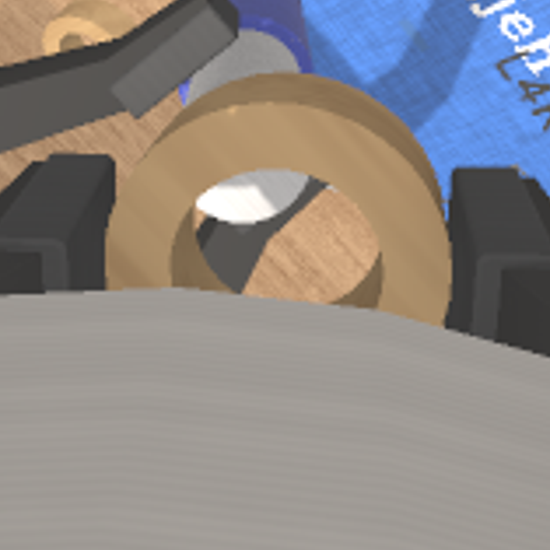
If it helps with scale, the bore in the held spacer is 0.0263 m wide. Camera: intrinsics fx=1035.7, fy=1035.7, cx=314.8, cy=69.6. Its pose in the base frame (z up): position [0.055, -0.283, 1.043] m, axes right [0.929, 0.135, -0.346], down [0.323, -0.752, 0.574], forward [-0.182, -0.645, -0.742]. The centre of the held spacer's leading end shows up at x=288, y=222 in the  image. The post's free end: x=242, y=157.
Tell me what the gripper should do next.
Swing the held spacer's back end 7 deg right, pivoting on its leading end. Shift the held spacer 7.0 mm left and 1.8 mm away from the camera. Then slide it straight on.
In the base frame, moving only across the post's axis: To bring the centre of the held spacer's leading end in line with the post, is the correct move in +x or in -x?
-x
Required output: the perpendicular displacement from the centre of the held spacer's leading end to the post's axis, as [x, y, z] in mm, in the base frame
[-6.0, -2.3, 3.4]
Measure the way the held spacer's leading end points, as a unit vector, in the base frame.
[-0.19, -0.45, -0.87]
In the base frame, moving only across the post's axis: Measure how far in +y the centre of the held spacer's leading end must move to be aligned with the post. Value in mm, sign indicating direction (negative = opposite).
-2.3
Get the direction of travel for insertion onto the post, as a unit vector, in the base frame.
[-0.30, -0.45, -0.84]
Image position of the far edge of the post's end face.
x=242, y=222
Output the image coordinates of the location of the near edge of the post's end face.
x=242, y=91
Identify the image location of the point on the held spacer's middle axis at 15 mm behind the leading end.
x=277, y=266
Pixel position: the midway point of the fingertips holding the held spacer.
x=281, y=241
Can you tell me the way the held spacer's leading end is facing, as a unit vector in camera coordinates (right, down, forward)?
[0.07, -0.22, 0.97]
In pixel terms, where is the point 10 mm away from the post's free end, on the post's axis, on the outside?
x=241, y=178
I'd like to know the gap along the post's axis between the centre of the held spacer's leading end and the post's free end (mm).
32.6 mm
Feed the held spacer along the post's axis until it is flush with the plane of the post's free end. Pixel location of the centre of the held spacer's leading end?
x=283, y=147
